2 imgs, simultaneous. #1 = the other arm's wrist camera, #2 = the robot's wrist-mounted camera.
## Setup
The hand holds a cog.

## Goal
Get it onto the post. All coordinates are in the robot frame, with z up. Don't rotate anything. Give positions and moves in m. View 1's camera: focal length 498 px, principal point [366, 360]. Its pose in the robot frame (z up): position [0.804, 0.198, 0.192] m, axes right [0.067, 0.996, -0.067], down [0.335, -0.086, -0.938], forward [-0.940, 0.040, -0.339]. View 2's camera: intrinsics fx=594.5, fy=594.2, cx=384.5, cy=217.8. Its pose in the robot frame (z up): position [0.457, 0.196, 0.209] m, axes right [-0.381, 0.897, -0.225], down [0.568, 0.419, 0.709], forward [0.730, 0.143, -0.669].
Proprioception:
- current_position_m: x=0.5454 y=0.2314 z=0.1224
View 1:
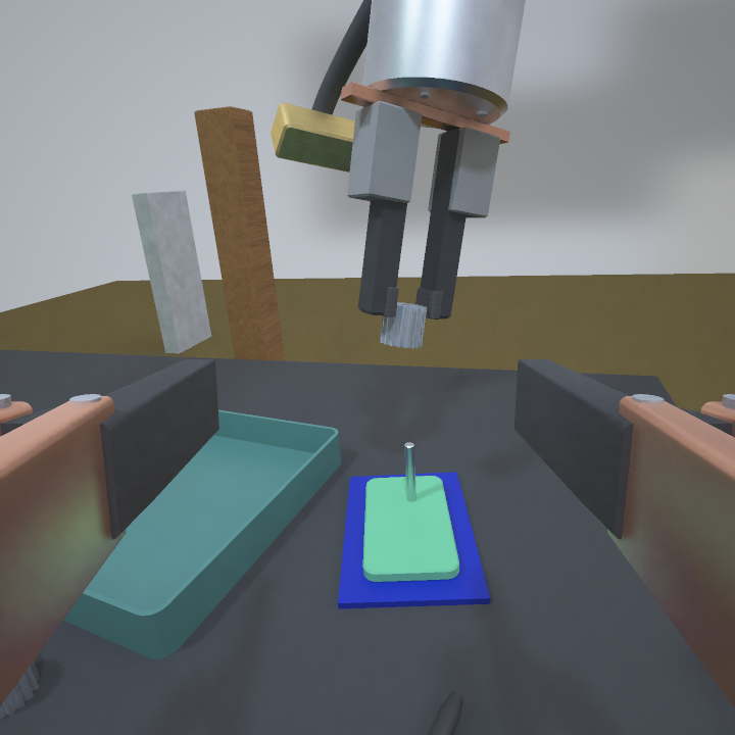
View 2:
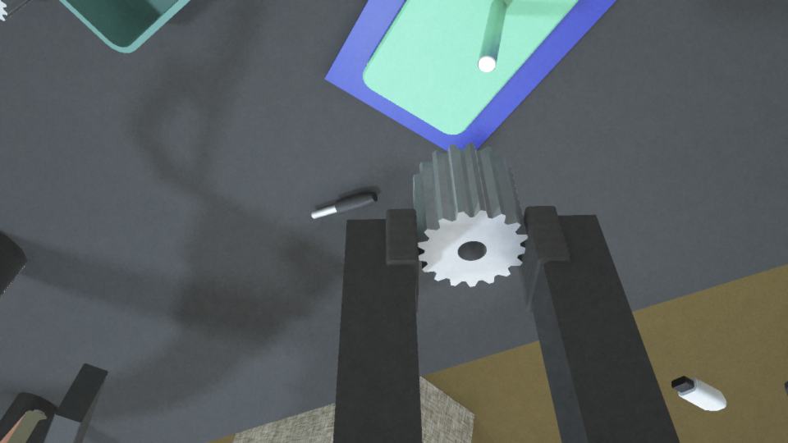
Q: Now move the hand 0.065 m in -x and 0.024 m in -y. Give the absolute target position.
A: x=0.4804 y=0.2074 z=0.1224
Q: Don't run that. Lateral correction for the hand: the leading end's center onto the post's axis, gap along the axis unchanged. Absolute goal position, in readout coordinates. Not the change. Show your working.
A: Now at x=0.5454 y=0.2314 z=0.1224
Move by x=0.0049 y=0.0018 z=0.0000
x: 0.5454 + 0.0049 = 0.5503
y: 0.2314 + 0.0018 = 0.2332
z: 0.1224 + 0.0000 = 0.1224
So: x=0.5503 y=0.2332 z=0.1224
